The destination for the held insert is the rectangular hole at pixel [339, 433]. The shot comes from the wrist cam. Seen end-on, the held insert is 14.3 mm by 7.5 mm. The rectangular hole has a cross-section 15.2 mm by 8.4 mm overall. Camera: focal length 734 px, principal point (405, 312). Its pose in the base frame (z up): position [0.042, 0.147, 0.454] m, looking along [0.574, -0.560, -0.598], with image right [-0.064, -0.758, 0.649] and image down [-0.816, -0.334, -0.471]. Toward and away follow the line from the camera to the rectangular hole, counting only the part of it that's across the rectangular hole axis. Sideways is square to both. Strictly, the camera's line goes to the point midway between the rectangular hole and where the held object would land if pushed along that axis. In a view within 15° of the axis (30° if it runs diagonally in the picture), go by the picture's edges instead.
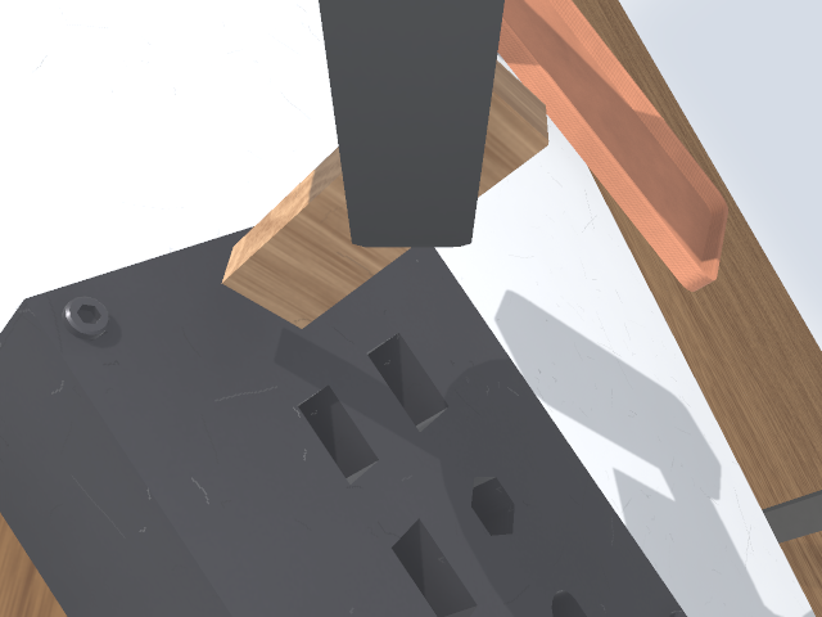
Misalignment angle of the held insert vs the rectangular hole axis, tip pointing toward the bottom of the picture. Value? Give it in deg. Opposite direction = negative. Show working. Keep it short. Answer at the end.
Tip at (267, 289)
30 mm back along its center line: (396, 180)
If it were straight, that would be at (392, 174)
The difference has a component of 7.1 px toward the bottom of the picture
At about 7.84 px/mm, that's 7.1 / 7.84 = 0.9 mm
Its rear end leans asin(0.9 / 30) = 2° that way, so its tip points toward the top of the picture
Answer: -2
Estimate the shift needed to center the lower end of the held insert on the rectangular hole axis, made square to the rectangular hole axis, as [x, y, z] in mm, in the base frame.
[-15.0, -20.1, 0.0]
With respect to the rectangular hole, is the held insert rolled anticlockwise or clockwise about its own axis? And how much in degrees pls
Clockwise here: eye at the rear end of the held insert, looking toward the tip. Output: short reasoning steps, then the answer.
Across its tip, its midline runs from (226, 265) to (304, 311)
Matched to the rectangular hole, that would run from (241, 249) to (292, 328)
So it's rolled about 38° anticlockwise
Answer: 38° anticlockwise
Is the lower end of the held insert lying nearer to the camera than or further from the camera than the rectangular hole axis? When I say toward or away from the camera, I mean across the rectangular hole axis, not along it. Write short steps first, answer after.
Tip at (267, 289), rectangular hole at (339, 433)
Gap along the axis ≈ 9.2 mm
Pushed straight in, it lands at (236, 317)
Its miss has a component of 11.1 px nearer to the camera
Scale that way ≈ 4.58 px/mm
Offset = 11.1 / 4.58 = 2.4 mm
Answer: Nearer
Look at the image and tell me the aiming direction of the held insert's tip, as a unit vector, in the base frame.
[0.02, 0.02, -1.00]
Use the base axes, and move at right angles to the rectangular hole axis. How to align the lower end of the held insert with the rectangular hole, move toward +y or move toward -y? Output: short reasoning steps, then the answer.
Move toward the bottom of the picture ≈ 25.0 mm, along [-0.67, -0.74, 0.00]
Move further from the camera ≈ 2.4 mm, along [0.74, -0.67, 0.00]
y: 25.0 × -0.74 + 2.4 × -0.67 = -20.1 mm
Answer: -y
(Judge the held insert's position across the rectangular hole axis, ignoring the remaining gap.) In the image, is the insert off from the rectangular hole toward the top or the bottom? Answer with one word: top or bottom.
top
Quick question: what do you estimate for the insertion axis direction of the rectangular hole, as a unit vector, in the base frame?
[0.00, 0.00, -1.00]
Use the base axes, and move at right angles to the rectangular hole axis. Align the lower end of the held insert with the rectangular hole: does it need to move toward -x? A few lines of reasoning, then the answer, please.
Move toward the bottom of the picture ≈ 25.0 mm, along [-0.67, -0.74, 0.00]
Move further from the camera ≈ 2.4 mm, along [0.74, -0.67, 0.00]
x: 25.0 × -0.67 + 2.4 × 0.74 = -15.0 mm
Answer: Yes
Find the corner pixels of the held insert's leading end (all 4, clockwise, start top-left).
(232, 247), (308, 293), (300, 329), (220, 284)
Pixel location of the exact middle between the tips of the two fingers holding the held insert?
(411, 197)
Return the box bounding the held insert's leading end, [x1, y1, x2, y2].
[220, 247, 308, 329]
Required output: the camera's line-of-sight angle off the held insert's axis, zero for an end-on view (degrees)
46
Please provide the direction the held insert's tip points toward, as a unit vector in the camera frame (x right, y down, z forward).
[-0.66, 0.44, 0.60]
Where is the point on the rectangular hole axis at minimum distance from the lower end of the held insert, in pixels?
(374, 411)
